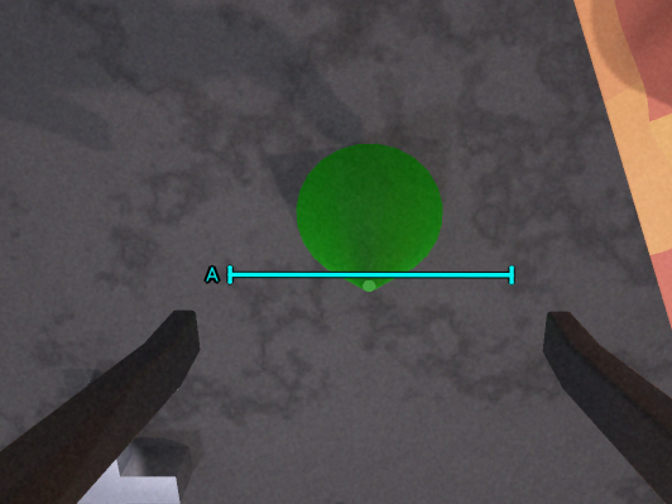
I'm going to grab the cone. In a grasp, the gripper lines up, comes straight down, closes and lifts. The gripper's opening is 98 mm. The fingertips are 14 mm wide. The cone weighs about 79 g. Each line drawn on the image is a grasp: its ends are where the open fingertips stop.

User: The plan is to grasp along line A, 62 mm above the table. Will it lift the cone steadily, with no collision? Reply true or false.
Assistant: true
